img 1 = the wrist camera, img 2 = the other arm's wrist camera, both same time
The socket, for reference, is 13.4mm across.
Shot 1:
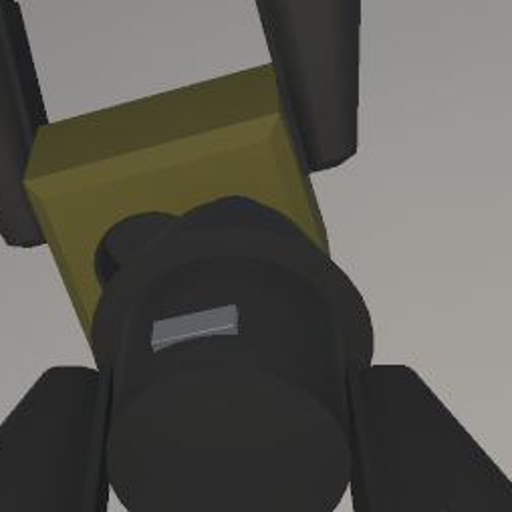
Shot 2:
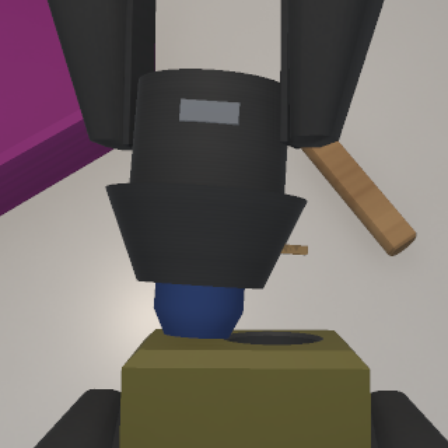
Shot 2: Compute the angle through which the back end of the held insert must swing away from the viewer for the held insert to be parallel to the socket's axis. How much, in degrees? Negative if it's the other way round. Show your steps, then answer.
If it were straight, the held insert would be seen about 83° from end-on
It's seen about 86° from end-on
Its back end leans 86 - 83 = 3° away from the viewer, so its leading end points toward the viewer
Answer: -3
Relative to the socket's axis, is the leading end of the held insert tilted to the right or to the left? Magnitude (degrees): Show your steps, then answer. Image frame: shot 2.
Leading end at [196, 335]
30 mm back along its center line: [212, 124]
If it were straight, that would be at [199, 122]
The difference has a component of 11.8 px to the right
At about 6.92 px/mm, that's 11.8 / 6.92 = 1.7 mm
Its back end leans asin(1.7 / 30) = 3° that way, so its leading end points to the left
Answer: Left, 3°
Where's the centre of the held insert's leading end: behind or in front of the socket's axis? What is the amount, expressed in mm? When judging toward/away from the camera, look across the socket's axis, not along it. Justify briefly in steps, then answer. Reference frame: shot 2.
Shot 2: leading end at [196, 335], socket at [272, 337]
Shot 1: leading end at [235, 228], socket at [154, 265]
Let g be the gap along the axis, d the offset away from shot 2's camera, and s the offset to the right in shot 2
s ≈ -10.7 mm
In shot 2 it looks 0.1 mm out along the axis: 0.99 g + 0.13 d + 0.01 s = 0.1
In shot 1 it looks -4.8 mm out along the axis: 0.55 g + 0.77 d + 0.31 s = -4.8
Solving: g = 0.5 mm, d = -2.3 mm
Answer: In front, 2.3 mm
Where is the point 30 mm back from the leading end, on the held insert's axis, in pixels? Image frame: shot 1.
[229, 418]
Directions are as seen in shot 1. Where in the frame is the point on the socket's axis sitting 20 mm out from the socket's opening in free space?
[146, 374]
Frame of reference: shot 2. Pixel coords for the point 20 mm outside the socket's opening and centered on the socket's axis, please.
[273, 197]
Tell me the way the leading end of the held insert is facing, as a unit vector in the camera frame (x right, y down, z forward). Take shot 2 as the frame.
[-0.06, 0.98, -0.17]
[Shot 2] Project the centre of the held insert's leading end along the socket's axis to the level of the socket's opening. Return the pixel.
[196, 339]
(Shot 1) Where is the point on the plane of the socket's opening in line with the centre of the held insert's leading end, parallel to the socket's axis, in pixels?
[235, 225]
